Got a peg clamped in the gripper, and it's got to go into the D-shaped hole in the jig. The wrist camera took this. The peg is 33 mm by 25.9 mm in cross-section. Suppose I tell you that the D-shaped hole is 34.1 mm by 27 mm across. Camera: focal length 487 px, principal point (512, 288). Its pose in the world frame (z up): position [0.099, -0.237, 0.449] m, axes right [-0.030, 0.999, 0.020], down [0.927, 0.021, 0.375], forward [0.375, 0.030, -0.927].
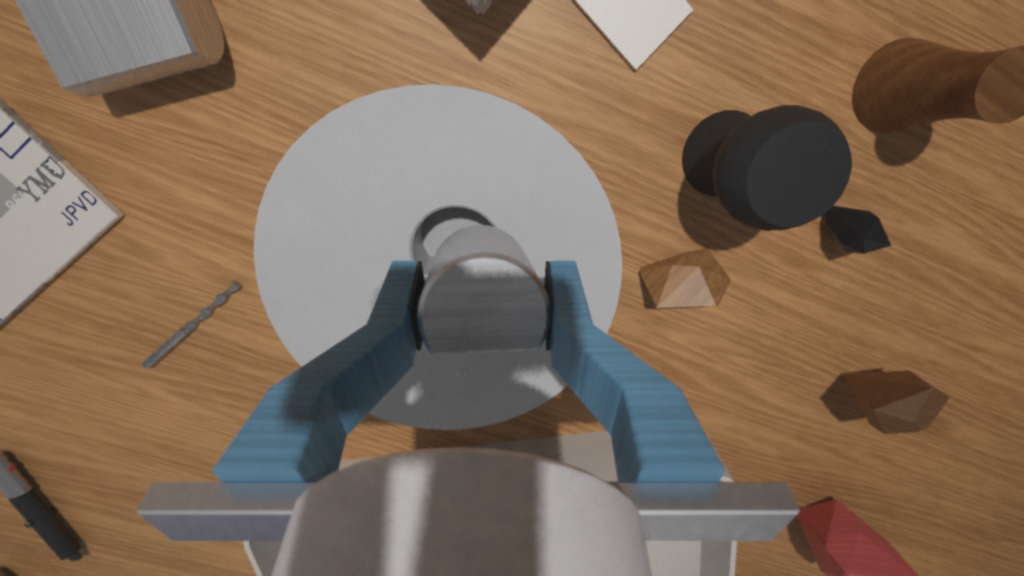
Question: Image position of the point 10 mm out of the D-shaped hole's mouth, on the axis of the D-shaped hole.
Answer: (454, 260)

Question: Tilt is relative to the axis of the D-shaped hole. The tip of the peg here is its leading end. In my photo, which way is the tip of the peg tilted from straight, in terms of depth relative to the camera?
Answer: Away from the camera

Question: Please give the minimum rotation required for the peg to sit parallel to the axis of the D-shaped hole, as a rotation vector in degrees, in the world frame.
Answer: [4, 7, 0]

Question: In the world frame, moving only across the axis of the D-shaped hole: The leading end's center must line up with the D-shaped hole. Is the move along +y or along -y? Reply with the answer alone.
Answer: -y

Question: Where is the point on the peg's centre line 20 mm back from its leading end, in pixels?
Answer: (481, 288)

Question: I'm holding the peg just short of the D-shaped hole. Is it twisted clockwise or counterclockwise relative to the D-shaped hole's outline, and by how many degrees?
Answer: Counterclockwise, 2 degrees.

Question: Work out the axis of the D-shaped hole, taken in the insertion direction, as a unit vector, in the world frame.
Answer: [0.00, 0.00, -1.00]

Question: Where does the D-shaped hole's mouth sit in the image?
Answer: (456, 251)

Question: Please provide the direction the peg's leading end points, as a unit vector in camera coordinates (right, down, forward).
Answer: [-0.09, -0.26, 0.96]

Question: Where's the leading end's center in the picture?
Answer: (480, 272)

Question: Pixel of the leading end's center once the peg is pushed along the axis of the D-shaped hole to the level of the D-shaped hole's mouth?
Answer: (482, 253)
